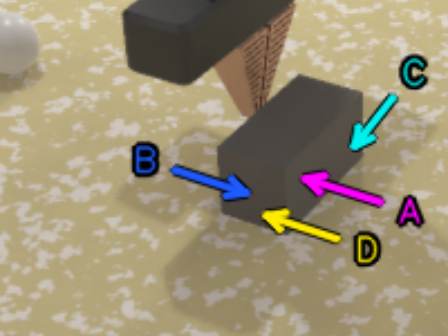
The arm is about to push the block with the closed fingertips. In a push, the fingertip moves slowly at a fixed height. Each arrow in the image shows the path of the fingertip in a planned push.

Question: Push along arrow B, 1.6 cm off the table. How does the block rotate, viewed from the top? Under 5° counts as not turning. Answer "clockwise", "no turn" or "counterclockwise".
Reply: counterclockwise
